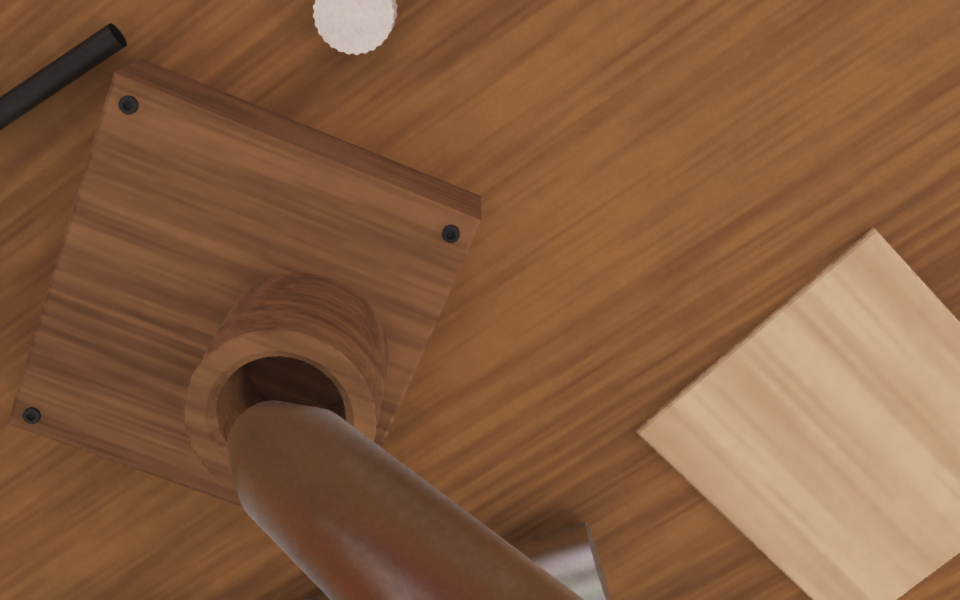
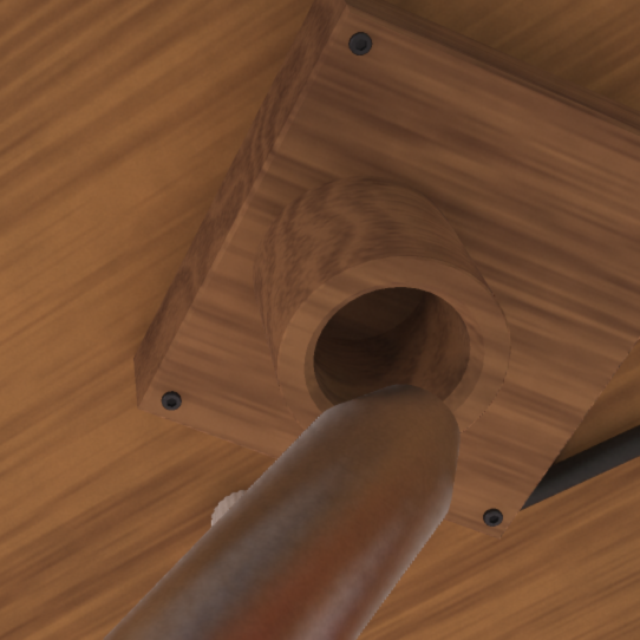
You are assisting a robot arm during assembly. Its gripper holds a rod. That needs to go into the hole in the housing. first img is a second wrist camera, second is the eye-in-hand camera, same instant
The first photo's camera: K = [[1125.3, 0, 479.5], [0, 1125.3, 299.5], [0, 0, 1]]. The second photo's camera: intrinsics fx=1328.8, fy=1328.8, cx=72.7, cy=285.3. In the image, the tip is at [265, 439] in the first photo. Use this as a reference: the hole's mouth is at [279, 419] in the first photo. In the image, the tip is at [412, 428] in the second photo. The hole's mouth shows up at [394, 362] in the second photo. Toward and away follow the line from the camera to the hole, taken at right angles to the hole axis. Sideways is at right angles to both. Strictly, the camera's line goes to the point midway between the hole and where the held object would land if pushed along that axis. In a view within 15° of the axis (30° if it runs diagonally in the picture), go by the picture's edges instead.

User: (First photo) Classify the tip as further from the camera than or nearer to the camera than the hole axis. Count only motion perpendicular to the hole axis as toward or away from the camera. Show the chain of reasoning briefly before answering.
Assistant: The first photo: tip at [265, 439], hole at [279, 419]
The second photo: tip at [412, 428], hole at [394, 362]
Let g be the gap along the axis, d the offset away from the first photo's camera, and s the offset to the right in the first photo
s ≈ -1.3 mm
In the first photo it looks 4.7 mm out along the axis: 0.47 g + 0.88 d = 4.7
In the second photo it looks 11.6 mm out along the axis: 0.54 g - 0.57 d - 0.62 s = 11.6
Solving: g = 16.4 mm, d = -3.4 mm
So: Nearer
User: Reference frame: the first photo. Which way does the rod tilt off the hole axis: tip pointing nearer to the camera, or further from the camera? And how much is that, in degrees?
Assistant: Further, 15°
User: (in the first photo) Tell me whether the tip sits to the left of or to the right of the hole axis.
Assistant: Left
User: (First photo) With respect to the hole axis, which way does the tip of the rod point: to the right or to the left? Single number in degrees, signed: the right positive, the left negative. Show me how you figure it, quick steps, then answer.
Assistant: Tip at [265, 439]
50 mm back along its center line: [391, 550]
If it were straight, that would be at [210, 583]
The difference has a component of 159.4 px to the right
At about 6.08 px/mm, that's 159.4 / 6.08 = 26.2 mm
Its rear end leans asin(26.2 / 50) = 32° that way, so its tip points to the left
So: -32
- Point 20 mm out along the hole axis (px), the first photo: [263, 464]
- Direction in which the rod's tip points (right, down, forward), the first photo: [-0.57, -0.27, 0.77]
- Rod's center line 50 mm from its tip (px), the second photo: [277, 588]
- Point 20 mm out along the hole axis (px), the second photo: [419, 422]
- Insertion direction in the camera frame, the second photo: [0.00, -0.45, 0.89]
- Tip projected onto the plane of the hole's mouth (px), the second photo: [391, 379]
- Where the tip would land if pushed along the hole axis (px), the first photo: [279, 404]
